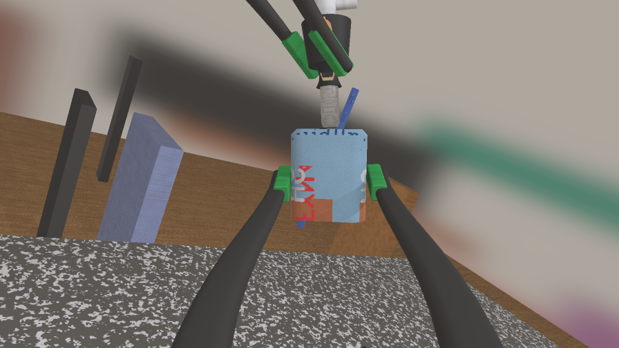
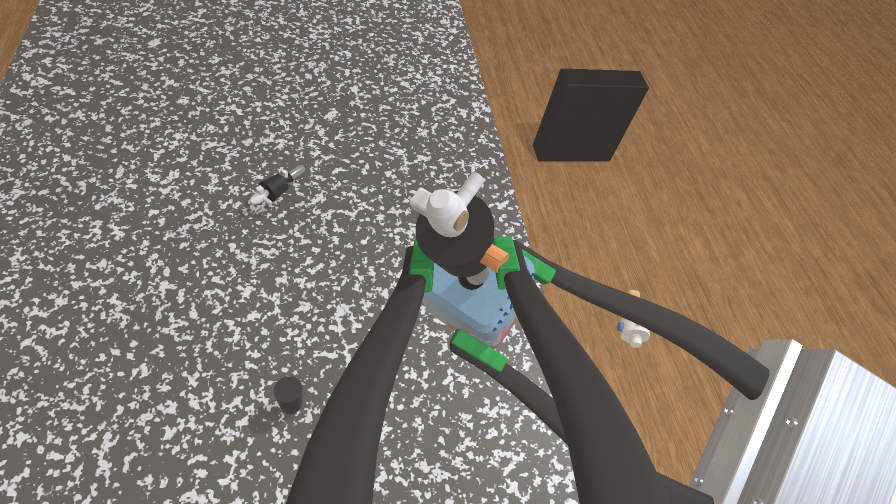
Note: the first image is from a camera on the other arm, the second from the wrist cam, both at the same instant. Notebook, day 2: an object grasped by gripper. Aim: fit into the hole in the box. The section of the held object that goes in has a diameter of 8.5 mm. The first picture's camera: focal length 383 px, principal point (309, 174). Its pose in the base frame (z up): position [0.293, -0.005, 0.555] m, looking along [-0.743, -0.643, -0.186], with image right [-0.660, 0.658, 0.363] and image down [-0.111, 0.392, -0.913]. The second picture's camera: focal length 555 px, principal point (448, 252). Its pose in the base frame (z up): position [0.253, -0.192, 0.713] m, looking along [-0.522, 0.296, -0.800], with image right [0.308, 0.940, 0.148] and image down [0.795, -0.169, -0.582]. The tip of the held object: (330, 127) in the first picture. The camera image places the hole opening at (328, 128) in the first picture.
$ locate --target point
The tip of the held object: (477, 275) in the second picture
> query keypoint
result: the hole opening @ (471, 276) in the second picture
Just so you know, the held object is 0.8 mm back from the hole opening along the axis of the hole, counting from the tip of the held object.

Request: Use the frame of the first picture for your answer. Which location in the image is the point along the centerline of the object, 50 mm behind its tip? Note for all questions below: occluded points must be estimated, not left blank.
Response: (326, 19)

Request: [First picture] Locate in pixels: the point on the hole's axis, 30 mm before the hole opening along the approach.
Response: (329, 63)

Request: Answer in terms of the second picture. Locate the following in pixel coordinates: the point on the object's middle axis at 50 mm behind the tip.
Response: (452, 225)

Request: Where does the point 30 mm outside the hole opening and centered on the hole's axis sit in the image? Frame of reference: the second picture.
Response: (467, 248)

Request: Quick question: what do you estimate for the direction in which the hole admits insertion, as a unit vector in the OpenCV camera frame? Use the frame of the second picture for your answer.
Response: [0.09, 0.34, 0.94]

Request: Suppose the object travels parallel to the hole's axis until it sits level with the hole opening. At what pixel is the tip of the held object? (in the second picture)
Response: (477, 275)

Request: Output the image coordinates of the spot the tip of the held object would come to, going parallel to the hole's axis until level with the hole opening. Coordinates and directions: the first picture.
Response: (330, 129)

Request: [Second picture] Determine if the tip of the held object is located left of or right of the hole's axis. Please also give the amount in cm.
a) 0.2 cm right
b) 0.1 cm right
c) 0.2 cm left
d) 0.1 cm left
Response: a

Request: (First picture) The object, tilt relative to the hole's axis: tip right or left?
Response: Right

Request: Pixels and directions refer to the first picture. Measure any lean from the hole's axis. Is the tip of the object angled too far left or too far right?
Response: Too far right

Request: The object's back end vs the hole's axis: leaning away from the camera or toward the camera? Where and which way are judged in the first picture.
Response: Away
